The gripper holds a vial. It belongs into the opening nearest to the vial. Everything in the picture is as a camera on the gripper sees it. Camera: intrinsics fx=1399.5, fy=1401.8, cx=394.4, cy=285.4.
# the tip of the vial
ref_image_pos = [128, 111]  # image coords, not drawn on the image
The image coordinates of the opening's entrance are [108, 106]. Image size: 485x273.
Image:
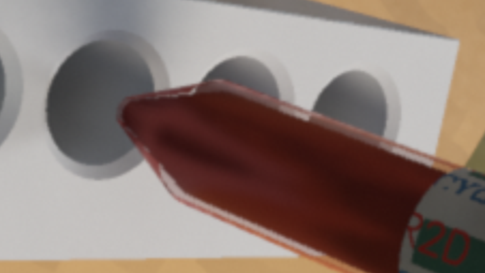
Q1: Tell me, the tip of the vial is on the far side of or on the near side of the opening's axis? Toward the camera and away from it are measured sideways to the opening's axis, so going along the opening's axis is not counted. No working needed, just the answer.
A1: Far side

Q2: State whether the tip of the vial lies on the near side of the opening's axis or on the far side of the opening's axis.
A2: Far side

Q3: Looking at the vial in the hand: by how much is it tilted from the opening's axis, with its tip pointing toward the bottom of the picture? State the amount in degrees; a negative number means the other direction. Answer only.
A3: 0

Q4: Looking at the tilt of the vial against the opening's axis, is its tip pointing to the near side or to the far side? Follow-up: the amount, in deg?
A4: 8° to the near side

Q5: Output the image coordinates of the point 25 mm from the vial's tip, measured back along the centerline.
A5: [244, 158]

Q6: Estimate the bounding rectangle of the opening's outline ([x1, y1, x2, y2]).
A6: [52, 41, 161, 168]

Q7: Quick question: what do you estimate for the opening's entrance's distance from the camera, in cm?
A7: 22.5 cm

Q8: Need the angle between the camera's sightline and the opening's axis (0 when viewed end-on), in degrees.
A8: 36

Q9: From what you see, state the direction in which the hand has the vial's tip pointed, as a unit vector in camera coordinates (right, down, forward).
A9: [-0.78, -0.34, 0.53]

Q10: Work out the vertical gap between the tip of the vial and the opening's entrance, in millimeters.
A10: 3

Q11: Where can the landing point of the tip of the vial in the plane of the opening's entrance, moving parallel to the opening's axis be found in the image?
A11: [116, 106]

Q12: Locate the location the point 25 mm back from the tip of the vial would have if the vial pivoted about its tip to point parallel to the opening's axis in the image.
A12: [227, 151]
